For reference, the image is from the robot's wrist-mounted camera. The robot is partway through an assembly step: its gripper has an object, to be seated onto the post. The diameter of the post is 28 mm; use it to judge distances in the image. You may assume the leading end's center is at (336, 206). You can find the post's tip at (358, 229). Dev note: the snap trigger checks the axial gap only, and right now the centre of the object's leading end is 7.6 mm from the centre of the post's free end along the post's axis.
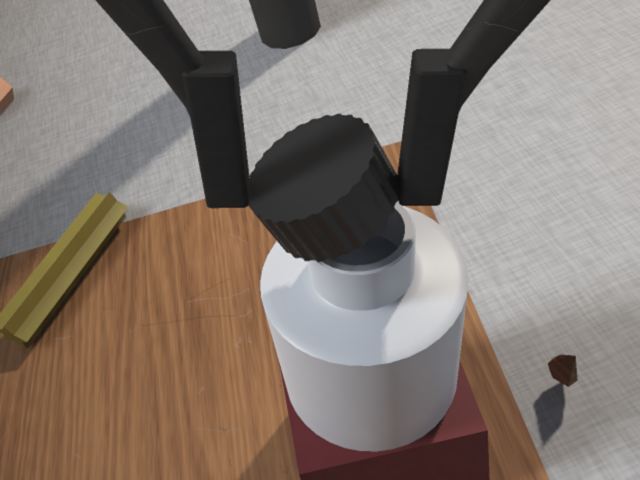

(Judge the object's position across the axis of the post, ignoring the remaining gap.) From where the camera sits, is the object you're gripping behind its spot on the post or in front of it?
Behind

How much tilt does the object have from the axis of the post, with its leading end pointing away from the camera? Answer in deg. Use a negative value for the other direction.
-1

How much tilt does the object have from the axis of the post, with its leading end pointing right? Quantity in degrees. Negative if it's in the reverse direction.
21

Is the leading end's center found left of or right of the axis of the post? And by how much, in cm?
0.5 cm left

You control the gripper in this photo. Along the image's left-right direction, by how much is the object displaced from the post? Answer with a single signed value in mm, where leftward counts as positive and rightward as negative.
+5 mm

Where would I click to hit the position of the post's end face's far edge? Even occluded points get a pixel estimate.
(354, 192)

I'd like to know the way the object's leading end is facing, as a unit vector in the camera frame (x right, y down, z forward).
[0.45, 0.60, 0.66]

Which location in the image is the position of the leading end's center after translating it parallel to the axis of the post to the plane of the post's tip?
(338, 227)
